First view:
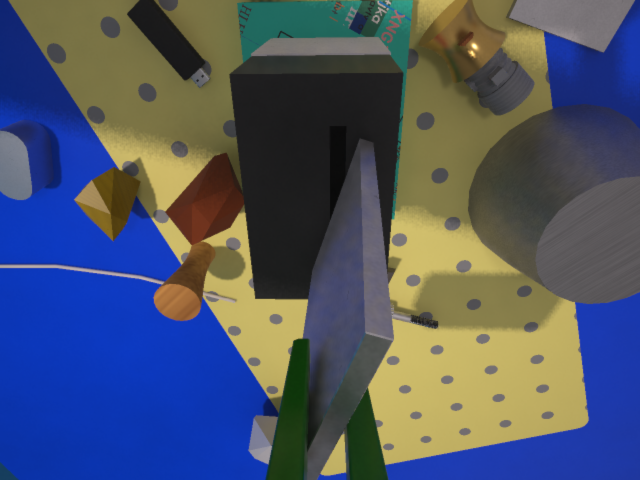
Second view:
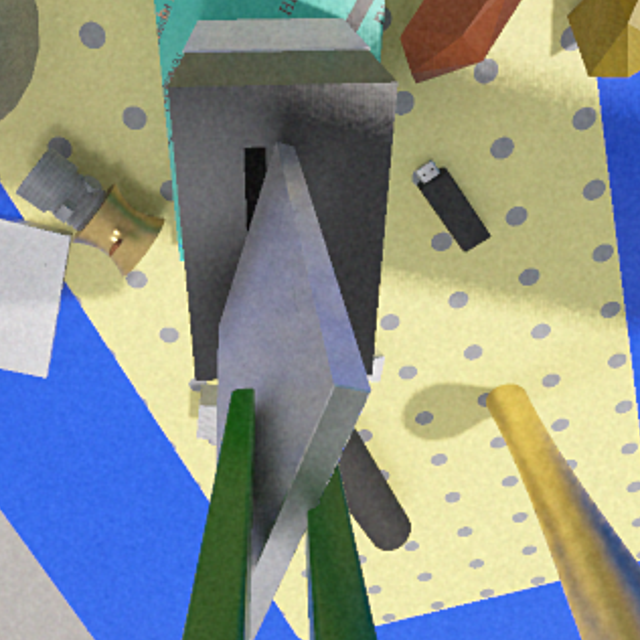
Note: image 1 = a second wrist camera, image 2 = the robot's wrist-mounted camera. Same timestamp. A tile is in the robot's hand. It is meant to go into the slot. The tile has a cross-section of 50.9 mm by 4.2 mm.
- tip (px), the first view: [340, 212]
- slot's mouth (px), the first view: [337, 204]
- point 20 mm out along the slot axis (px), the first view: [337, 235]
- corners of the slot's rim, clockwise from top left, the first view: [329, 126], [346, 126], [343, 269], [330, 269]
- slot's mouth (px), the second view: [257, 249]
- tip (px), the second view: [253, 243]
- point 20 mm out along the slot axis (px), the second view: [258, 294]
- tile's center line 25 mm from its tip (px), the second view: [258, 298]
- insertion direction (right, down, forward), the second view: [-0.03, -0.48, 0.88]
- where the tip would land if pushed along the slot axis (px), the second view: [253, 241]
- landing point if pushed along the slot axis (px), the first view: [340, 210]
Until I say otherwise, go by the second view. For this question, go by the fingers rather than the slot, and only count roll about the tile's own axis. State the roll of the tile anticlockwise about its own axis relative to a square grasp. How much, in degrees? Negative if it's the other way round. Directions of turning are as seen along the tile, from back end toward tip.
-17
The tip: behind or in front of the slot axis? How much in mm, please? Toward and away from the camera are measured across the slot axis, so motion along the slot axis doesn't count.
2.2 mm in front
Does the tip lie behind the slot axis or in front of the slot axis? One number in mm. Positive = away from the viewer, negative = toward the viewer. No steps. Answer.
-2.2
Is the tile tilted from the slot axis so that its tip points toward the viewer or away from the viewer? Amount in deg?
1° away
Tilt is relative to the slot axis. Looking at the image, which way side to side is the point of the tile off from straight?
Left
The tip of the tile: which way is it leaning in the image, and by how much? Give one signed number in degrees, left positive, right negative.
2°
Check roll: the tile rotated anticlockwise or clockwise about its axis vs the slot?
clockwise
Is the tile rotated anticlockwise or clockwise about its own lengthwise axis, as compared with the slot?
clockwise
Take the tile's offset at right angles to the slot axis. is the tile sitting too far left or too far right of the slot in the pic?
too far left
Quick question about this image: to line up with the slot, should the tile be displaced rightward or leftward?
It should be displaced rightward.
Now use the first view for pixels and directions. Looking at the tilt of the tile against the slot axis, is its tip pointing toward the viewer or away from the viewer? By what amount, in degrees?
1° toward
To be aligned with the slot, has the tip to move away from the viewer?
no
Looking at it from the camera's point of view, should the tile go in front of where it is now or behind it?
front
